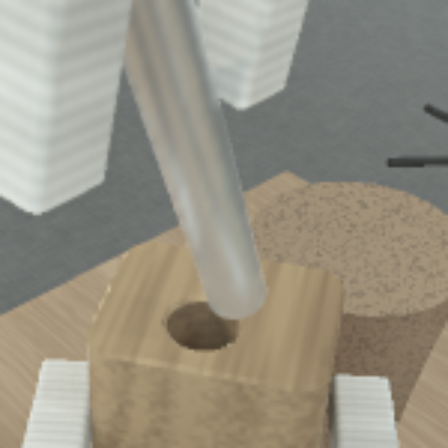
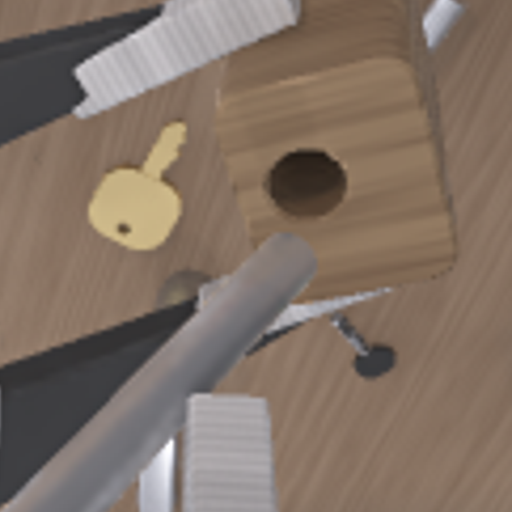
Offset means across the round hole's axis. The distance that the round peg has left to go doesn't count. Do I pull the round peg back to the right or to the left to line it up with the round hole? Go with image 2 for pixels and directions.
right
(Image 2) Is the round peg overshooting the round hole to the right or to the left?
left
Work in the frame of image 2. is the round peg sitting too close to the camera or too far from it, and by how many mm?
too far from the camera, 6.0 mm
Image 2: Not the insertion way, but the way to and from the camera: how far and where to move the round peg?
6.0 mm closer to the camera
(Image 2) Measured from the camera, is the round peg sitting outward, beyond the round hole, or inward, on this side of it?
Outward
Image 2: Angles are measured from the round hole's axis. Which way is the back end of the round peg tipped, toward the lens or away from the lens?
Toward the lens
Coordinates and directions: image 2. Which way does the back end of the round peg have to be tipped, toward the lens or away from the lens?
Away from the lens
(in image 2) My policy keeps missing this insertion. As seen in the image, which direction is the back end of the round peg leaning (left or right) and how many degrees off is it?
Left, 22.6 degrees
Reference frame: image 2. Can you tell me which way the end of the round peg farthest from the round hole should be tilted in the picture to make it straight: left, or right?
Right
